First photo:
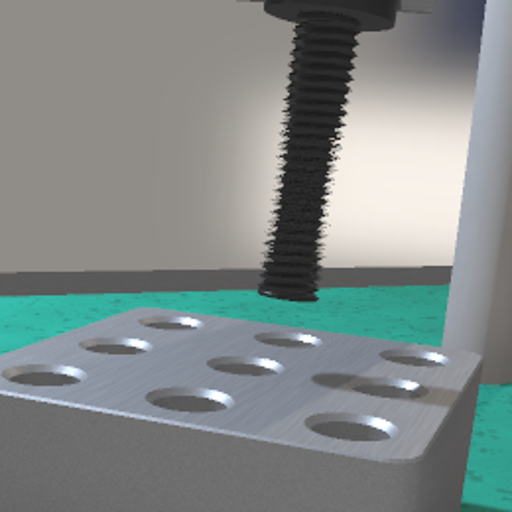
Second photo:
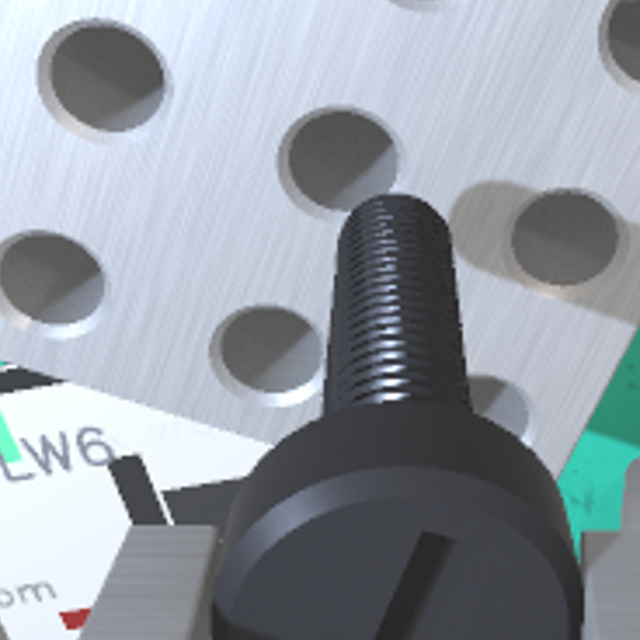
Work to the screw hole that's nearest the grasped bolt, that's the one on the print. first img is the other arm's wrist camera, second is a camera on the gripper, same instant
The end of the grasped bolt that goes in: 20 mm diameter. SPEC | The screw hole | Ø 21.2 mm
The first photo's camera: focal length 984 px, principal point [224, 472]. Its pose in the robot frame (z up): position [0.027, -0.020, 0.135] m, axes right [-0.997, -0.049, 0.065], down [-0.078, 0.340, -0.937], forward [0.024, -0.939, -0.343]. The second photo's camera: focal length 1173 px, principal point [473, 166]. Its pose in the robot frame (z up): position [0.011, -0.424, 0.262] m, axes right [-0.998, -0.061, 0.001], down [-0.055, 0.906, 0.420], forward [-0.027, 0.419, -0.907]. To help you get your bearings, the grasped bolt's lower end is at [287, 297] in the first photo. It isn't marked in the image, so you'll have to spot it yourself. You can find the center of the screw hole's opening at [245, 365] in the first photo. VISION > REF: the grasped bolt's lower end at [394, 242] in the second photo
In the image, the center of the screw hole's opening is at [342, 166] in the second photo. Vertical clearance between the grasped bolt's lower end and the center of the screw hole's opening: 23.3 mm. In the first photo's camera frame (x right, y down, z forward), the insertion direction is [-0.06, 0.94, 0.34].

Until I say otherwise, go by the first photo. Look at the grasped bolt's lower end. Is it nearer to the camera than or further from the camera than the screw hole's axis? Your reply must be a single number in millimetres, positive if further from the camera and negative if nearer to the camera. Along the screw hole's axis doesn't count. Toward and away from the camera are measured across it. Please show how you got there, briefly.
The first photo: tip at [287, 297], screw hole at [245, 365]
The second photo: tip at [394, 242], screw hole at [342, 166]
Let g be the gap along the axis, d the offset away from the first photo's camera, and s the offset to the right in the first photo
s ≈ 11.4 mm
In the first photo it looks 21.9 mm out along the axis: 0.97 g + 0.24 d = 21.9
In the second photo it looks 10.8 mm out along the axis: 0.43 g - 0.89 d - 0.17 s = 10.8
Solving: g = 23.3 mm, d = -3.0 mm
Final answer: -3.0
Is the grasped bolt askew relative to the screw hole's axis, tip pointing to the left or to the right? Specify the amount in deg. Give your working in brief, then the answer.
Tip at [287, 297]
50 mm back along its center line: [312, 128]
If it were straight, that would be at [302, 127]
The difference has a component of 10.7 px to the right
At about 3.4 px/mm, that's 10.7 / 3.4 = 3.1 mm
Its back end leans asin(3.1 / 50) = 4° that way, so its tip points to the left
Final answer: Left, 4°
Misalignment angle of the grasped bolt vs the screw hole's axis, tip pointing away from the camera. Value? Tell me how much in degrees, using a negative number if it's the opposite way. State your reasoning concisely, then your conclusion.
If it were straight, the grasped bolt would be seen about 80° from end-on
It's seen about 84° from end-on
Its back end leans 84 - 80 = 4° further from the camera, so its tip points nearer to the camera
Final answer: -4
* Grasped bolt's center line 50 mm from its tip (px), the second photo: [396, 398]
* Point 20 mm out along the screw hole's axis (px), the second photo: [331, 214]
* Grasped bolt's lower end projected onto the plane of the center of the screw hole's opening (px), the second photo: [401, 184]
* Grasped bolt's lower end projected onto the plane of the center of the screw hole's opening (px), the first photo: [280, 370]
